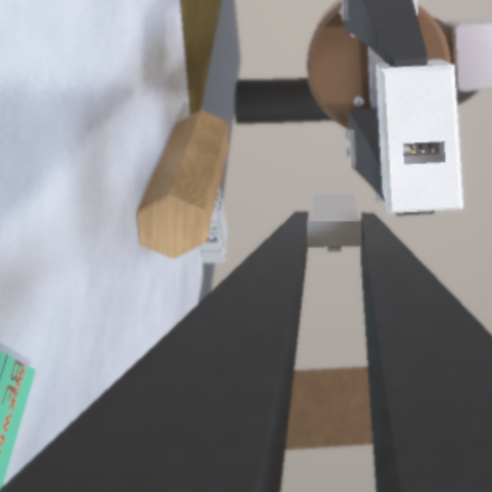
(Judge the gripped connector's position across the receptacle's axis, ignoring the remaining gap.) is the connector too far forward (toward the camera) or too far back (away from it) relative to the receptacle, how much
too far back, 6.6 mm
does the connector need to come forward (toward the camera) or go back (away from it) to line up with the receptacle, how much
forward, 6.6 mm
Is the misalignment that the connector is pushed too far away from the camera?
Yes
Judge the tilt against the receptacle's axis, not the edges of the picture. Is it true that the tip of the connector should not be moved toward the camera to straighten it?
No
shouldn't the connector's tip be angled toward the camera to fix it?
yes
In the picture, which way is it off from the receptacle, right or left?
left
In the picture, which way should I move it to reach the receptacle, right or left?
right
